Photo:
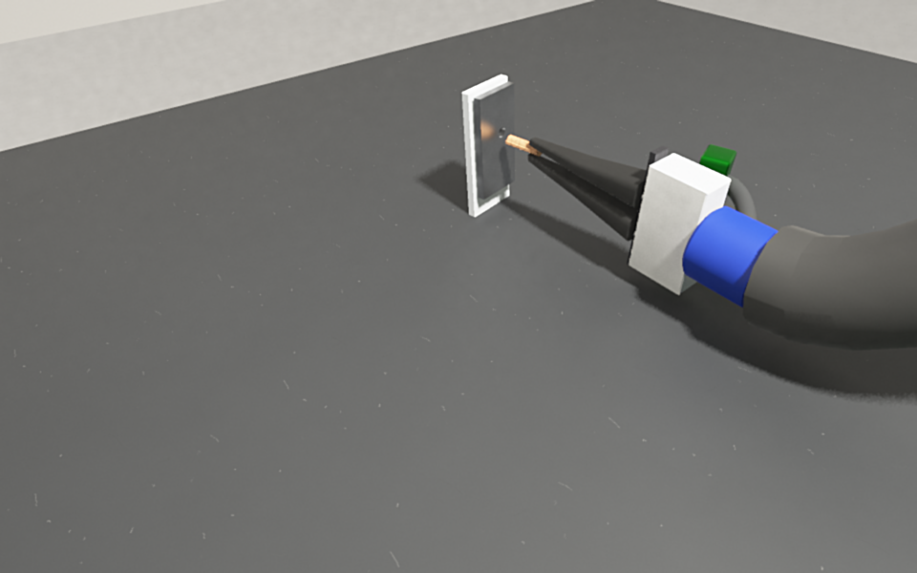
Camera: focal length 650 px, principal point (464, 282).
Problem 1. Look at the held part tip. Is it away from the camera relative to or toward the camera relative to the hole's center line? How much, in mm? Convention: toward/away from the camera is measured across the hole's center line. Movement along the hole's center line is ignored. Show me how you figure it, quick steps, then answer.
Leading end at (509, 139), hole at (501, 132)
Gap along the axis ≈ 10.2 mm
Pushed straight in, it lands at (500, 137)
Its miss has a component of 0.5 px away from the camera
Scale that way ≈ 0.65 px/mm
Offset = 0.5 / 0.65 = 0.8 mm
Answer: Away, 0.8 mm
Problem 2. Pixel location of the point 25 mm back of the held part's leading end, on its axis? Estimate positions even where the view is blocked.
(532, 148)
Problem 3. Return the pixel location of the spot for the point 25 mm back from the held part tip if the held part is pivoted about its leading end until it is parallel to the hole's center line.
(531, 146)
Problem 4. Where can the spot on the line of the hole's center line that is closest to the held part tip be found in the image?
(510, 134)
